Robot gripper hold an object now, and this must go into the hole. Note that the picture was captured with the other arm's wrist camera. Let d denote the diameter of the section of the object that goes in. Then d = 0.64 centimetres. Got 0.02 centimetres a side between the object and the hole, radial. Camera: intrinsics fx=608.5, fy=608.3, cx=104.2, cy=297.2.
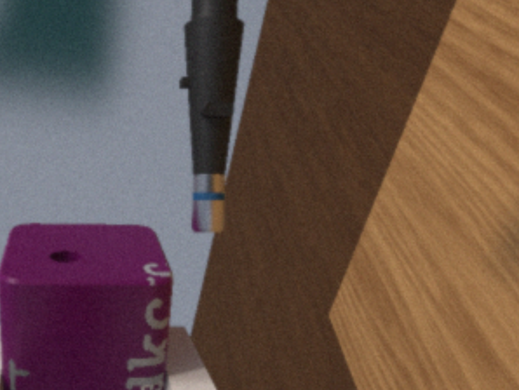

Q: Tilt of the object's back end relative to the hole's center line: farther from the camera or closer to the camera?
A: Farther
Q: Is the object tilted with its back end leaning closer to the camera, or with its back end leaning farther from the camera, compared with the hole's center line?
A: Farther
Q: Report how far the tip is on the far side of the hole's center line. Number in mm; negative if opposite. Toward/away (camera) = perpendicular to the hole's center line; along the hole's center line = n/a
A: +3.0
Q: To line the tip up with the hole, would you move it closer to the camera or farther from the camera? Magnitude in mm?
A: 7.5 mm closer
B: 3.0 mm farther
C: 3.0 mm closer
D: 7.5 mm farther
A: C
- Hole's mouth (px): [66, 256]
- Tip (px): [207, 232]
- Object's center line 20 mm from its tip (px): [210, 130]
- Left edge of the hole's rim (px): [49, 255]
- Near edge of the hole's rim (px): [64, 262]
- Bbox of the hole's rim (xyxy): [49, 251, 82, 262]
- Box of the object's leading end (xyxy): [193, 232, 220, 232]
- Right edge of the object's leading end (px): [220, 232]
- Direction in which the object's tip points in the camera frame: [-0.01, 0.99, 0.12]
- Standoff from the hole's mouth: 5.6 mm
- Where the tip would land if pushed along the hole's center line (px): [204, 258]
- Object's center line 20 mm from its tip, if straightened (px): [217, 130]
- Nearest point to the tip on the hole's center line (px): [66, 230]
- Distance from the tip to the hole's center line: 28.4 mm
